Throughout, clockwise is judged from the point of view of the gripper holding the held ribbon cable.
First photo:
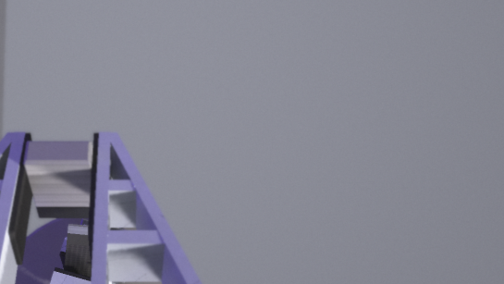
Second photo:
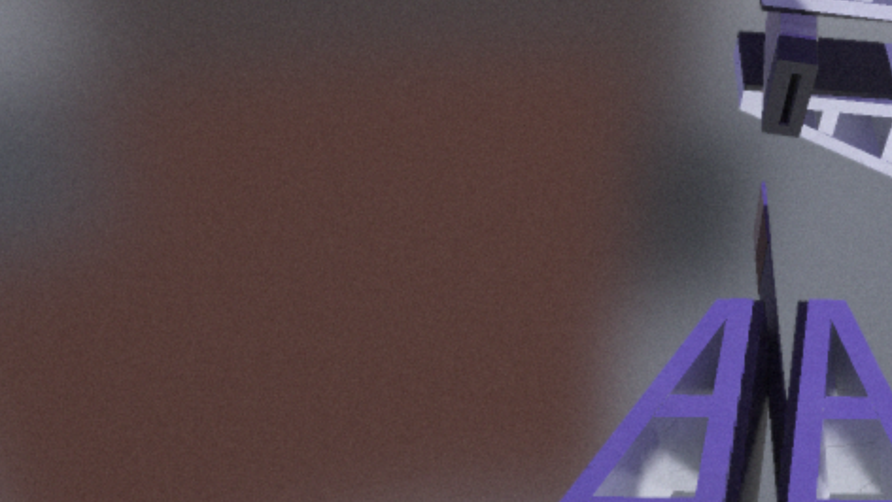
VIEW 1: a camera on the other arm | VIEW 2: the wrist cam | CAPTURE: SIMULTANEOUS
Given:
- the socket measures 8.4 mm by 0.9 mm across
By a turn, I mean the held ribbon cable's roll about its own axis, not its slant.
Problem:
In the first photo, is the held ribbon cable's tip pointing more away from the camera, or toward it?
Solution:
Toward
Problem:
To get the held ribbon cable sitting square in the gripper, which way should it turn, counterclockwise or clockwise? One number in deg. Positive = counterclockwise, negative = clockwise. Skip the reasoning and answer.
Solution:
11
